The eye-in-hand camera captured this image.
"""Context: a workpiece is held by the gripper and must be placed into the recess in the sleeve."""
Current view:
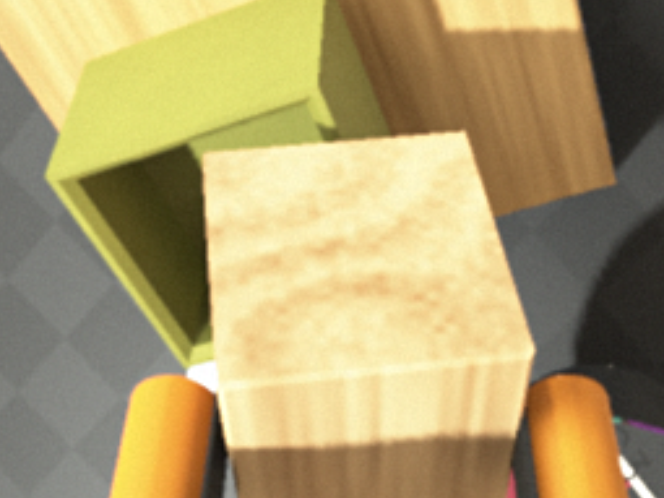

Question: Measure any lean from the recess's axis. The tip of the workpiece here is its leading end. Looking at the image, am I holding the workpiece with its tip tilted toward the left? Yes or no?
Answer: Yes
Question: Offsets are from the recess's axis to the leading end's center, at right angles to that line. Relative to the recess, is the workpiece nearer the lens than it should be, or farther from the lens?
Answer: Nearer
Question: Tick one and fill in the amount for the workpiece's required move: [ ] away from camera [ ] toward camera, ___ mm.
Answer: Away from camera, 6.7 mm
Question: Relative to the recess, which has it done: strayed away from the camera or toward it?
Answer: toward
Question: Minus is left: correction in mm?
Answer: -16.6 mm
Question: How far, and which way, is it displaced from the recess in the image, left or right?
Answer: 16.6 mm right
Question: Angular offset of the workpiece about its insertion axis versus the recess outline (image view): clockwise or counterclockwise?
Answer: clockwise
